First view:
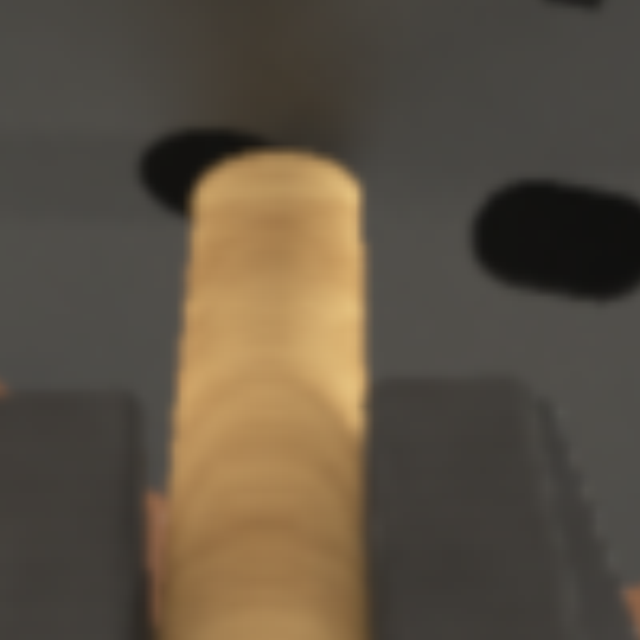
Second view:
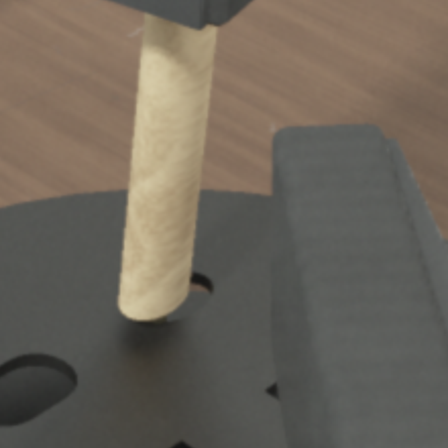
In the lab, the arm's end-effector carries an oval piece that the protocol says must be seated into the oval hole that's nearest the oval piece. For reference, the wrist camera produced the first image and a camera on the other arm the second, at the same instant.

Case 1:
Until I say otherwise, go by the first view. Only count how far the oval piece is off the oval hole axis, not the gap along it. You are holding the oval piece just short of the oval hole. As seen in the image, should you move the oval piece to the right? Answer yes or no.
No
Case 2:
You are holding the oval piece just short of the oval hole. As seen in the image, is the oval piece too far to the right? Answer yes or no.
Yes
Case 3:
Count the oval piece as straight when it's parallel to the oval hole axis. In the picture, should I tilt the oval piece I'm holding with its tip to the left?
Yes
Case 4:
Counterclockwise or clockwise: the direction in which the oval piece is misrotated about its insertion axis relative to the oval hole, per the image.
counterclockwise
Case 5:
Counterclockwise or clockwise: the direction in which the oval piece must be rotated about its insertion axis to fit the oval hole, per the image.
clockwise
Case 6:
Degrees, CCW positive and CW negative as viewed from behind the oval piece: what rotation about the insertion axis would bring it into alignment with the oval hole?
-14°
